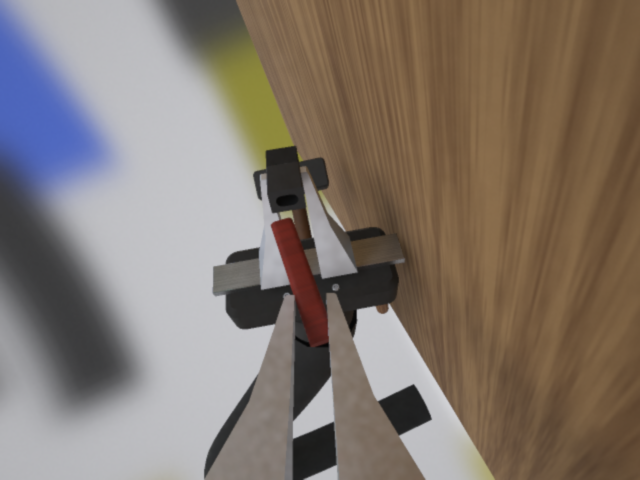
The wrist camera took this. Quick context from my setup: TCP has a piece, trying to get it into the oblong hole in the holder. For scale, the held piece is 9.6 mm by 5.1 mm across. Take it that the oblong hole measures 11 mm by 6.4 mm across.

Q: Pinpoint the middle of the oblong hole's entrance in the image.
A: [287, 200]

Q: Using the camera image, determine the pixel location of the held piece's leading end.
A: [281, 222]

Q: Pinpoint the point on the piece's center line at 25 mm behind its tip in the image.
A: [299, 274]

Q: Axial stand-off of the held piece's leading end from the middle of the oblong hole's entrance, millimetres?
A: 24 mm

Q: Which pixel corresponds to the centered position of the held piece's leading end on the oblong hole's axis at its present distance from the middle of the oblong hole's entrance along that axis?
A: [290, 233]

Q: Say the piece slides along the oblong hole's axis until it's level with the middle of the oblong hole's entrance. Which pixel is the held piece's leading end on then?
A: [279, 189]

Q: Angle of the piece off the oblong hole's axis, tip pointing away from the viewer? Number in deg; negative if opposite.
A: -18

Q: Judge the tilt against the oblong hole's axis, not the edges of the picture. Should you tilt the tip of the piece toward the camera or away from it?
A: away

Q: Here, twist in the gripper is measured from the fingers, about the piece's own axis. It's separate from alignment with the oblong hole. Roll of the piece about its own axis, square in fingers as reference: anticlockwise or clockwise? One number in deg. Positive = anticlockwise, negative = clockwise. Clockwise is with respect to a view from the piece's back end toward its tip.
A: -2

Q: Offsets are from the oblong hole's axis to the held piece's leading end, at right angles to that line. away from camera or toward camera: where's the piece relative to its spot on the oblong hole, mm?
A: toward camera, 7 mm

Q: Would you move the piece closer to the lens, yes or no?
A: No

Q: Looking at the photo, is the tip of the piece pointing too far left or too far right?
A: It's pointing too far left.

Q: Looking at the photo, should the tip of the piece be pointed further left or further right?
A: It should be pointed further right.
